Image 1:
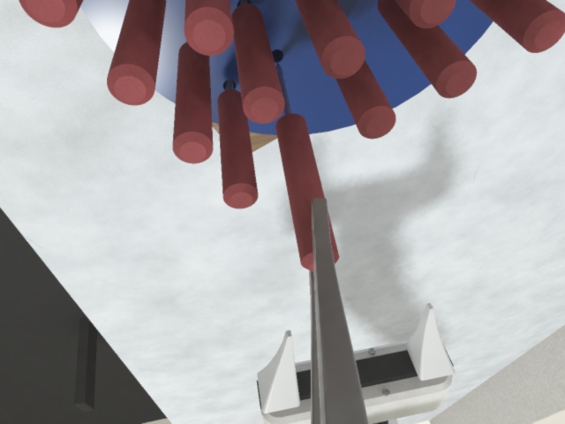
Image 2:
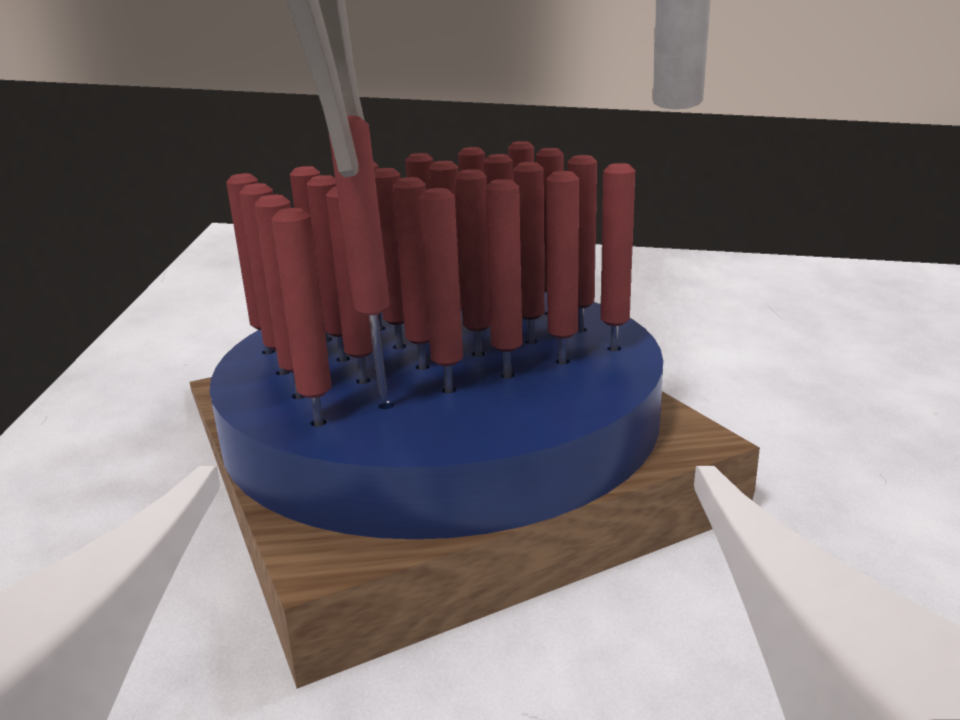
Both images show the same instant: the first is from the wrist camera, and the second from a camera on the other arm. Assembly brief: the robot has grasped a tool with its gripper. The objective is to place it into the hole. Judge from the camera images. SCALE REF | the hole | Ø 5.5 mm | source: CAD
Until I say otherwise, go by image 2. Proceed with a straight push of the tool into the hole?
No. Tilt the tool's rear end 8° farther from the camera, pivoting on its tip. Move the tool 1.8 mm farther from the camera. Then guide it straight in.
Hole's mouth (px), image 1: (276, 56)
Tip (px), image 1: (277, 62)
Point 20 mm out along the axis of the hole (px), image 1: (283, 80)
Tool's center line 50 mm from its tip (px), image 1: (296, 150)
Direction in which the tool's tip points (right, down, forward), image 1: [-0.14, -0.80, 0.58]
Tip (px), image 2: (384, 401)
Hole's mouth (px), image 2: (386, 405)
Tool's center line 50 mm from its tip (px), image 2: (367, 269)
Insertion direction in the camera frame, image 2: [0.04, 0.92, 0.39]
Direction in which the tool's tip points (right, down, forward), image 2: [0.04, 0.85, 0.52]
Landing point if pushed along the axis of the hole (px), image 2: (385, 407)
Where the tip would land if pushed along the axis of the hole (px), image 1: (276, 60)
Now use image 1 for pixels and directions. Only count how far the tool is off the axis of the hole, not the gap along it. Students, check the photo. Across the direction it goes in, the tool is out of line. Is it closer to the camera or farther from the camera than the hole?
Farther
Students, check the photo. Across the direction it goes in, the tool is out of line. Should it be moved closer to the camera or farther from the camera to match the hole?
Closer
